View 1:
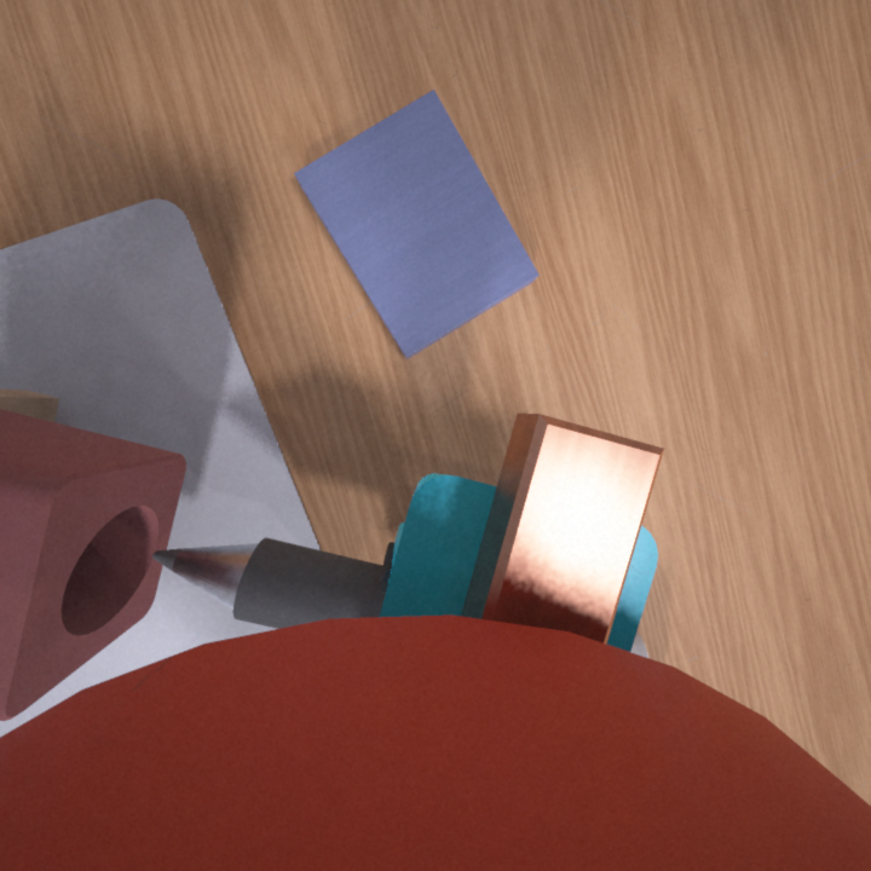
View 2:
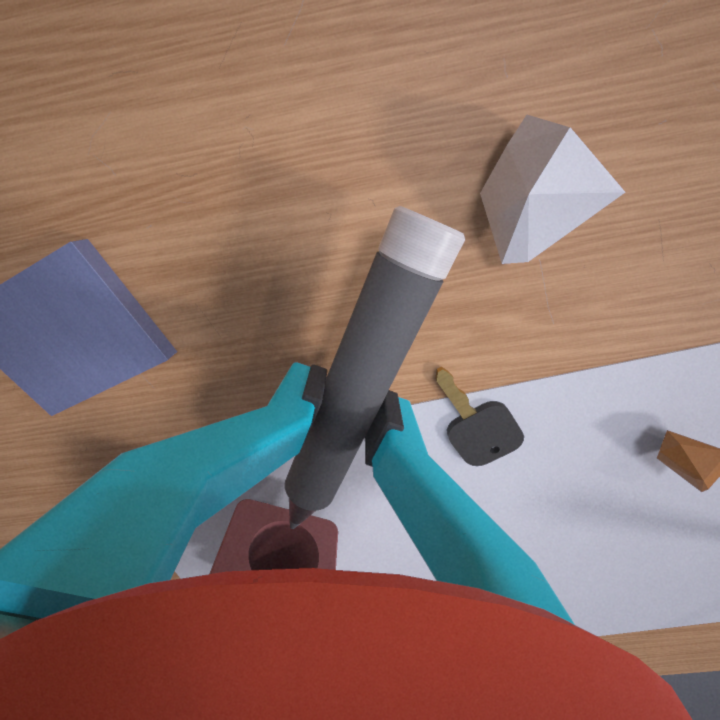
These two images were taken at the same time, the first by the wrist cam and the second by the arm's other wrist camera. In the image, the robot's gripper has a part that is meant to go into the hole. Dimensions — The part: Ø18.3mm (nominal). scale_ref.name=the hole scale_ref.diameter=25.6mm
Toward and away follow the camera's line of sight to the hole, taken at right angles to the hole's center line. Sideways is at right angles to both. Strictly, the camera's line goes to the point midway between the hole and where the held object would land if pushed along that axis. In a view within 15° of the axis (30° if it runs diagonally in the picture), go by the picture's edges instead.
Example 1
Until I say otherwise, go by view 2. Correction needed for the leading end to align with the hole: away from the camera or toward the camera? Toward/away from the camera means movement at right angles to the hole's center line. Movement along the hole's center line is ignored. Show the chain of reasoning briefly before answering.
View 2: leading end at [292, 526], hole at [285, 553]
View 1: leading end at [155, 554], hole at [117, 567]
Let g be the gap along the axis, d the offset away from view 2's camera, and s the offset to the right in view 2
s ≈ -1.6 mm
In view 2 it looks 8.8 mm out along the axis: 0.55 g + 0.83 d + 0.01 s = 8.8
In view 1 it looks 5.5 mm out along the axis: 0.89 g + 0.44 d + 0.13 s = 5.5
Solving: g = 1.7 mm, d = 9.5 mm
Answer: Toward
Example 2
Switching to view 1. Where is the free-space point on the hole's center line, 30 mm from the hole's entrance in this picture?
[263, 600]
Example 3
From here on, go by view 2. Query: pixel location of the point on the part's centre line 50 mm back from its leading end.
[336, 429]
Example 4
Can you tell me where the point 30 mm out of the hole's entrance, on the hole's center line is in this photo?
[310, 498]
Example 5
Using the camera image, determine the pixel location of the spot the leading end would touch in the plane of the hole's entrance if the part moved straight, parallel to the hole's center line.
[290, 529]
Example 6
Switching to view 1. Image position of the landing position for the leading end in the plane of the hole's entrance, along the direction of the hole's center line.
[146, 552]
